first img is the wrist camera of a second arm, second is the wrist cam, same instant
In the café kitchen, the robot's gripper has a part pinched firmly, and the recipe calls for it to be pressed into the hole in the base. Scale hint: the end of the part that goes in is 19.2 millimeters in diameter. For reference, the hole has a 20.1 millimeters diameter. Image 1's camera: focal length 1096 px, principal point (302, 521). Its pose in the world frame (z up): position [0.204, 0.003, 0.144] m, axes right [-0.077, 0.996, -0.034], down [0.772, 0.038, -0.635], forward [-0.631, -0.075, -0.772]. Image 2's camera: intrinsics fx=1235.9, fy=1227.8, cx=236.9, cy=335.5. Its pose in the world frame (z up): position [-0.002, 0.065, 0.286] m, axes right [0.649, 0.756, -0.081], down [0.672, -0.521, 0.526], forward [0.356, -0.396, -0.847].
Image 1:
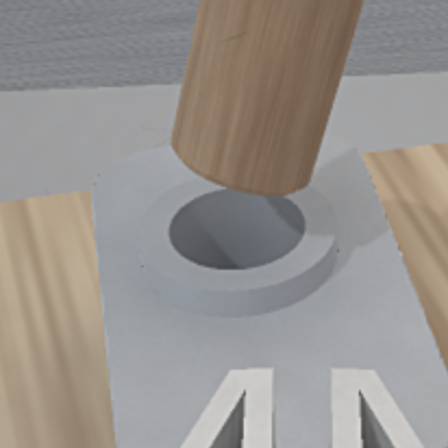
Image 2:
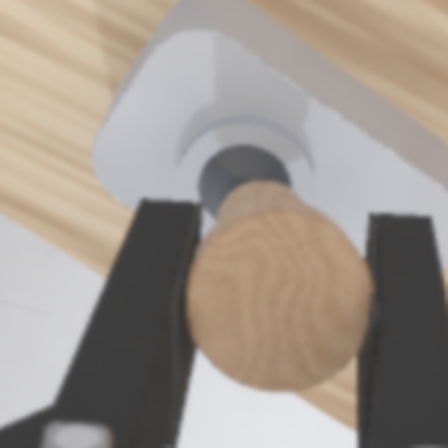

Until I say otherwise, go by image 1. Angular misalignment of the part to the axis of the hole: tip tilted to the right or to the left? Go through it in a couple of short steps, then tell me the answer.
Tip at (239, 166)
10 mm back along its center line: (258, 92)
If it were straight, that would be at (233, 96)
The difference has a component of 25.3 px to the right
At about 7.85 px/mm, that's 25.3 / 7.85 = 3.2 mm
Its rear end leans asin(3.2 / 10) = 19° that way, so its tip points to the left
So: left

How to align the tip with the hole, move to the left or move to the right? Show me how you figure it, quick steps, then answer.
Tip at (239, 166), hole at (237, 227)
Gap along the axis ≈ 13.2 mm
Pushed straight in, it lands at (246, 247)
Its miss has a component of 7.9 px to the right
Scale that way ≈ 6.93 px/mm
Offset = 7.9 / 6.93 = 1.1 mm
So: left

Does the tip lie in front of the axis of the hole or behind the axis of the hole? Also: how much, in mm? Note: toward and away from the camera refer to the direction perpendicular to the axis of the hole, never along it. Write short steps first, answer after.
Image 1: tip at (239, 166), hole at (237, 227)
Image 2: tip at (263, 227), hole at (245, 188)
Let g be the gap along the axis, d the offset away from image 1's camera, and s the offset to the right in image 1
s ≈ 1.1 mm
In image 1 it looks 7.8 mm out along the axis: 0.82 g + 0.58 d = 7.8
In image 2 it looks 5.0 mm across the axis (right is positive): -0.86 d + 0.51 s = 5.0
Solving: g = 13.2 mm, d = -5.2 mm
So: in front, 5.2 mm

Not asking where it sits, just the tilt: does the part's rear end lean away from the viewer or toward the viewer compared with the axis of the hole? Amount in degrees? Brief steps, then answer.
If it were straight, the part would be seen about 58° from end-on
It's seen about 69° from end-on
Its rear end leans 69 - 58 = 11° away from the viewer, so its tip points toward the viewer
So: away, 11°
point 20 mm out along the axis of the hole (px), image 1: (225, 99)
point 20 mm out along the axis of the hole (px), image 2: (237, 231)
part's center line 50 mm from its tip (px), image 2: (270, 260)
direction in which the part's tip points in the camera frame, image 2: [0.00, -0.19, 0.98]
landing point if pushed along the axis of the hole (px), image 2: (266, 199)
